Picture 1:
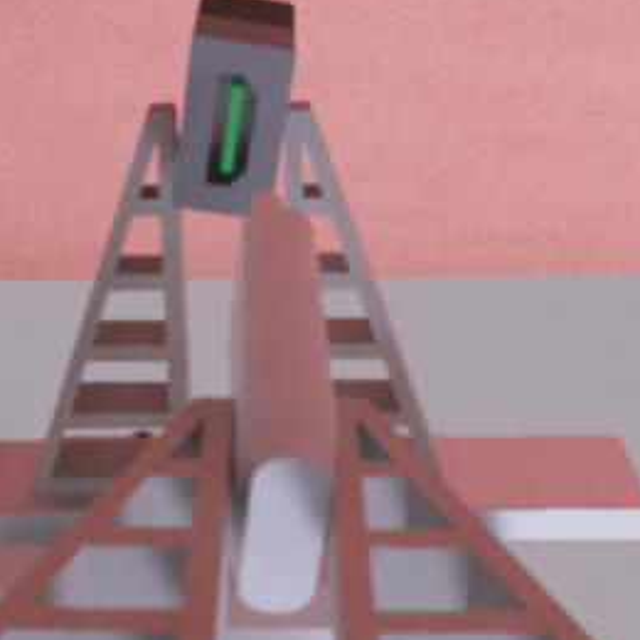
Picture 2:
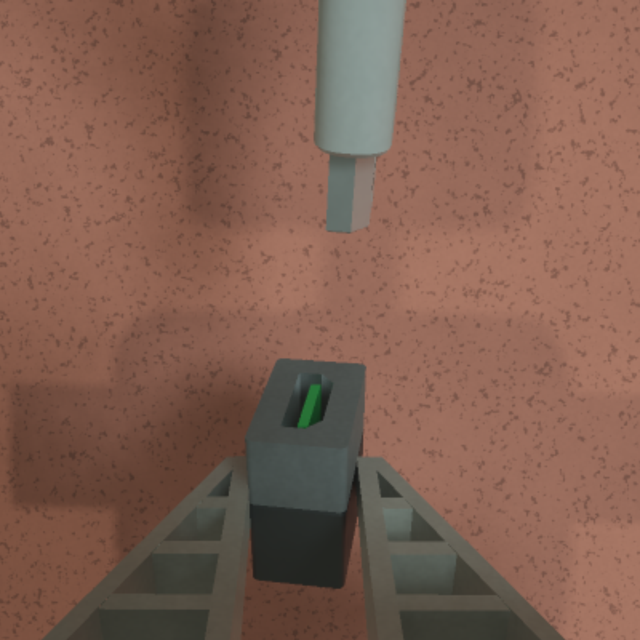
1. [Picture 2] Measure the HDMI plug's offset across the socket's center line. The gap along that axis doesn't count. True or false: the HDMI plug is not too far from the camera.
True

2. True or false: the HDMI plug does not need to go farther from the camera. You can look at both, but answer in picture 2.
False

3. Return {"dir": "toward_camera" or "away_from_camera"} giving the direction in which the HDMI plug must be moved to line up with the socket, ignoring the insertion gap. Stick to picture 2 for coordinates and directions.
{"dir": "away_from_camera"}

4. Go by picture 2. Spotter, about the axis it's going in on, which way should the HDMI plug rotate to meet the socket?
Clockwise

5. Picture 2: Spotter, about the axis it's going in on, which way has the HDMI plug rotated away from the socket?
Counterclockwise

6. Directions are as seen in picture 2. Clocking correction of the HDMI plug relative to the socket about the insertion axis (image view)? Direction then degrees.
CW 3 deg

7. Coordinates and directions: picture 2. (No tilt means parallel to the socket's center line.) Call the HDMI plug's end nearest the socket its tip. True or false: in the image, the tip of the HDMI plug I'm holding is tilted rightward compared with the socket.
False

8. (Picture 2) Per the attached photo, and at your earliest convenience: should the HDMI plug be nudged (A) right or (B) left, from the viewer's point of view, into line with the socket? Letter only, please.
B

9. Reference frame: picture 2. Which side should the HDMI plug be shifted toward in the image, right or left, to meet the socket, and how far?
Left, 5.0 mm

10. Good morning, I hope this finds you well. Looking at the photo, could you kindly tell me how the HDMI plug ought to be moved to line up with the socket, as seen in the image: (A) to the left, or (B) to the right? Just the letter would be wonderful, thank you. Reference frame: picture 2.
A

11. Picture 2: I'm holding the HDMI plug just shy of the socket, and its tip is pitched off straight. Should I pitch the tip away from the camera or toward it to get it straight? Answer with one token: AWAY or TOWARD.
TOWARD

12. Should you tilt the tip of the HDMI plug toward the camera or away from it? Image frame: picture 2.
toward
